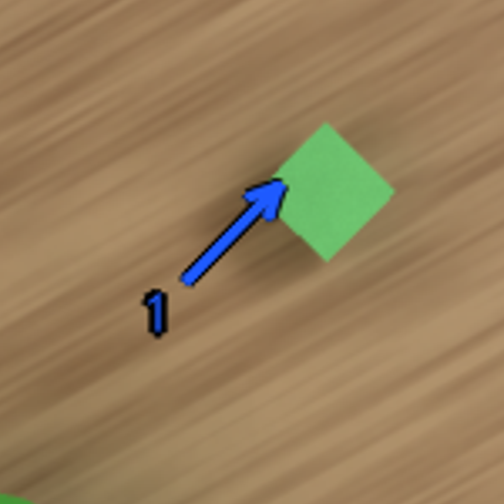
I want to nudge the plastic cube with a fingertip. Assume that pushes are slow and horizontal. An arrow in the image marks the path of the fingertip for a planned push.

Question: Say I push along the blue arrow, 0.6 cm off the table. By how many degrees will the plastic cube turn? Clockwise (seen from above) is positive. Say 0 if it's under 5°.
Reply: 30
